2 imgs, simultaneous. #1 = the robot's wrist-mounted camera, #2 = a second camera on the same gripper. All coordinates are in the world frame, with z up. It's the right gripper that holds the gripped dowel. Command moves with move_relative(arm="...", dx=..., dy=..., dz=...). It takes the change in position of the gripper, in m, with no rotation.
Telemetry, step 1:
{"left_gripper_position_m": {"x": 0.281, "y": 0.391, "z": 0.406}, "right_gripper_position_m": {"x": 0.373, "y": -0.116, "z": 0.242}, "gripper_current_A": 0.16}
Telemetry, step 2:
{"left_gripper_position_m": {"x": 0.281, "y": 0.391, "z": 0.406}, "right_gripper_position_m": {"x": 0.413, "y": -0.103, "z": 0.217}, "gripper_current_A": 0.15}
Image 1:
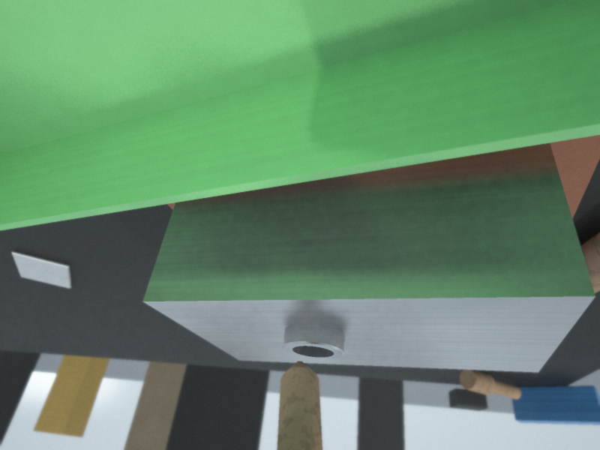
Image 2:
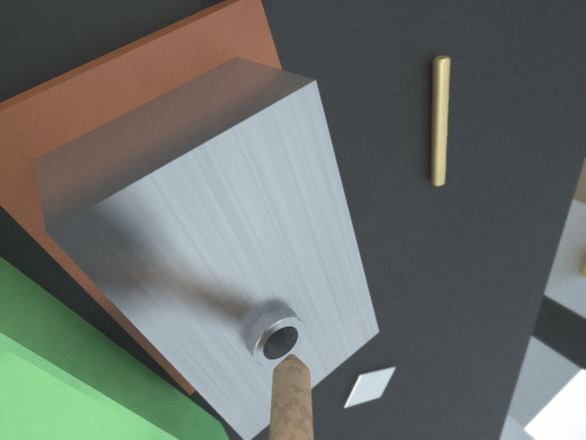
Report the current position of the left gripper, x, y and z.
{"x": 0.281, "y": 0.391, "z": 0.406}

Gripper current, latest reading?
0.15 A

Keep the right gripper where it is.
move_relative(arm="right", dx=0.000, dy=0.000, dz=0.000)

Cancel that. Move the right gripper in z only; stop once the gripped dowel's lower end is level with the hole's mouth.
move_relative(arm="right", dx=0.000, dy=0.000, dz=-0.003)
